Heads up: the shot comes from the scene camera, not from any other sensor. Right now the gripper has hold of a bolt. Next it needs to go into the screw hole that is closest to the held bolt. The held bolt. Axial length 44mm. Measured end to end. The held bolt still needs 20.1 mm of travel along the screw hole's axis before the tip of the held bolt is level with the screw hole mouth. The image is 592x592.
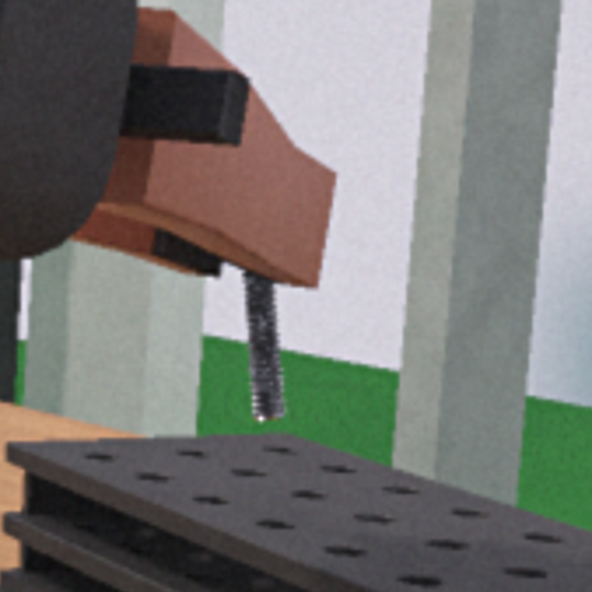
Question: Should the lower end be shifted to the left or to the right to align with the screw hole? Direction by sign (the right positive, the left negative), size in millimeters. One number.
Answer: +3
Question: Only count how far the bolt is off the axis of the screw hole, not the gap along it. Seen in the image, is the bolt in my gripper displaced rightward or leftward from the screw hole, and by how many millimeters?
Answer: Leftward, 3 mm
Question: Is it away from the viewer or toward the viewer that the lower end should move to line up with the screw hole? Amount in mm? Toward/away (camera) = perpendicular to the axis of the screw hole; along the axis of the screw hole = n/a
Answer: Can't tell exactly from this view: probably between 6 mm toward and 8 mm away. A closer look or another angle would help.
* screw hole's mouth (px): (275, 523)
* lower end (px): (269, 416)
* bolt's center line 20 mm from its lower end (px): (260, 305)
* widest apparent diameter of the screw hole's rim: 41 px
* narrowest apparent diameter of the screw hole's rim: 8 px
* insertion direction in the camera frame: [-0.07, 0.98, 0.16]
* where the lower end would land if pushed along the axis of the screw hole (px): (261, 527)
